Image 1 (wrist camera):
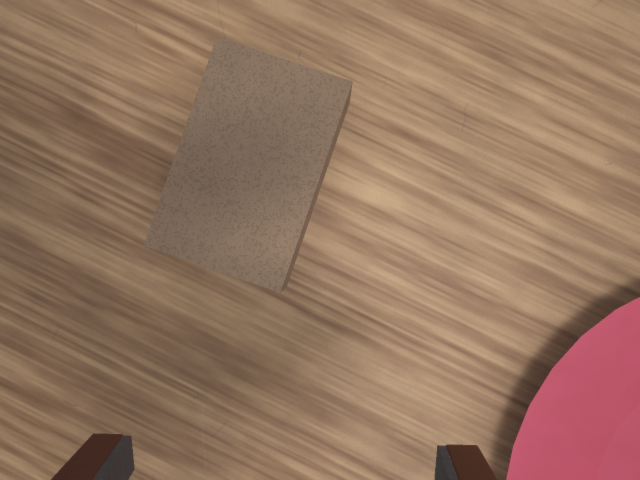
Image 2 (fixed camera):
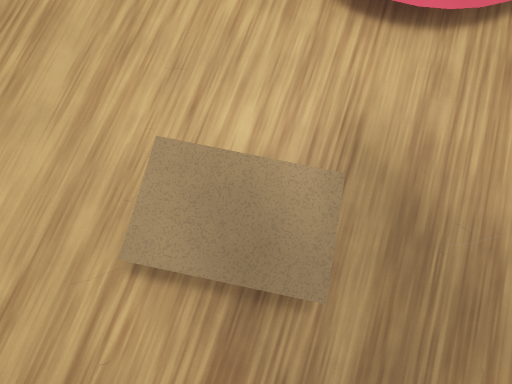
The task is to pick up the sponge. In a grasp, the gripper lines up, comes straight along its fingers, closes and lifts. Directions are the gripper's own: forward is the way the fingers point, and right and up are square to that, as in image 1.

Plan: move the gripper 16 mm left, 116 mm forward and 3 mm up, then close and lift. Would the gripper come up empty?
Yes.
